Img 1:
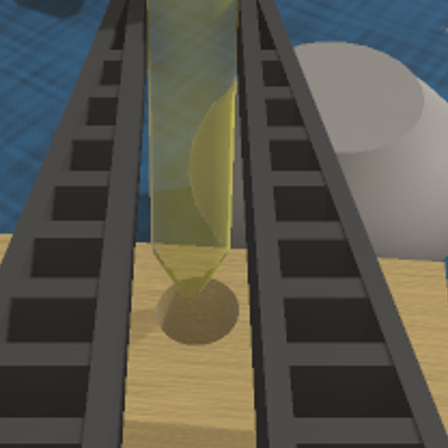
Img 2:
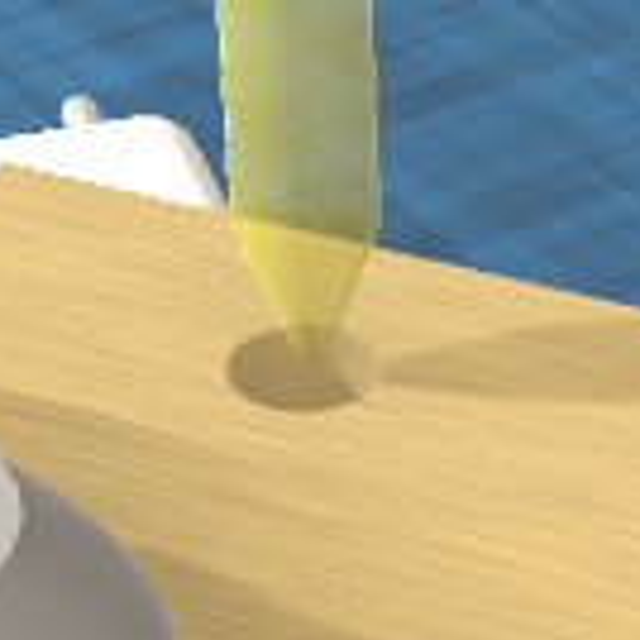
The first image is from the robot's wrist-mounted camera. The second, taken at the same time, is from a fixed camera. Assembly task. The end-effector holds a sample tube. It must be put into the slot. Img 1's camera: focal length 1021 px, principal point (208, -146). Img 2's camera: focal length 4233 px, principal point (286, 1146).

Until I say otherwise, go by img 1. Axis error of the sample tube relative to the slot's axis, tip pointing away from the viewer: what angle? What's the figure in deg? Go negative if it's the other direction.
+3

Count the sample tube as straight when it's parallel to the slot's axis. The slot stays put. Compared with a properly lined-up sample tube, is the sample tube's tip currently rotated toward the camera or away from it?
The tip is rotated 3° away from the camera.

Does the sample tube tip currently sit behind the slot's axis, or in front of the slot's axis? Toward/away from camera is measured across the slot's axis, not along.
behind

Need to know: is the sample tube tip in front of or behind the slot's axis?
behind

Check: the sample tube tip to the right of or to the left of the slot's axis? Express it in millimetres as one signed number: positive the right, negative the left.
-1.1

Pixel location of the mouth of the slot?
(197, 309)

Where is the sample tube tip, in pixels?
(190, 290)

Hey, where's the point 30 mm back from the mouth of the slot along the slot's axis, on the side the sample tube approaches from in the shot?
(190, 182)

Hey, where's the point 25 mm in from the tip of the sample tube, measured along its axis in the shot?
(191, 189)

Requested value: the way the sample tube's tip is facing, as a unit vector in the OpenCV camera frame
[-0.01, 0.89, 0.46]

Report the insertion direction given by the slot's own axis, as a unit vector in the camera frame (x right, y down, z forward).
[0.03, 0.91, 0.42]

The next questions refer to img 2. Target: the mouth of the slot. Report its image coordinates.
(304, 368)

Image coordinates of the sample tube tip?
(312, 344)

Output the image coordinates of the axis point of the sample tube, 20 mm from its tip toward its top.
(302, 154)

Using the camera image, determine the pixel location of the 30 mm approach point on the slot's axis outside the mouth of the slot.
(299, 91)

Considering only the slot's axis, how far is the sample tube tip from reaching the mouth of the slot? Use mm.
3.6 mm

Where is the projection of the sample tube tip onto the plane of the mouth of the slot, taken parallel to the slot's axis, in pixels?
(312, 376)

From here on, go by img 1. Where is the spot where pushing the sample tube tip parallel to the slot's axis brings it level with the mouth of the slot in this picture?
(191, 305)

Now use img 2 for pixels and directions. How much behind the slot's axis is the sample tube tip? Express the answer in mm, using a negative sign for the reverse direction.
-1.4

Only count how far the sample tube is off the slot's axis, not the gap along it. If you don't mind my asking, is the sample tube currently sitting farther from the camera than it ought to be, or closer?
closer
